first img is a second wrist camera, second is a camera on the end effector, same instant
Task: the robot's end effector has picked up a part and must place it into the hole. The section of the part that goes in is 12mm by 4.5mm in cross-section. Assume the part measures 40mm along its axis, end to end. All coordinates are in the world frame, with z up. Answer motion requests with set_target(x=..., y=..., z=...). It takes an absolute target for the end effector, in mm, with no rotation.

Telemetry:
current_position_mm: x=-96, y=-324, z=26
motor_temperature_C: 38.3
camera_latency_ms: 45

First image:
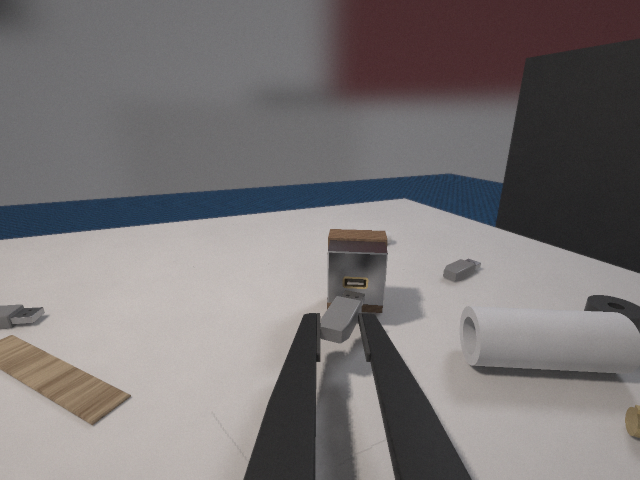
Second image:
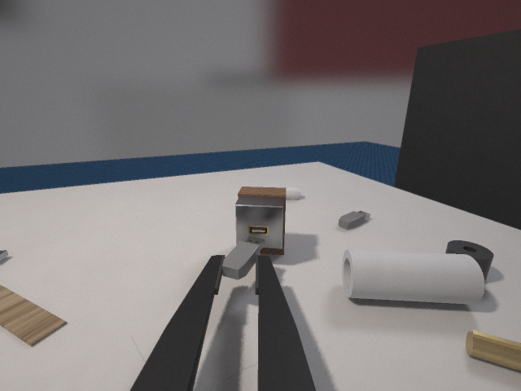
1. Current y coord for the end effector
-324 mm

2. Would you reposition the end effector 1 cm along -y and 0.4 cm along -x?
set_target(x=-100, y=-334, z=26)
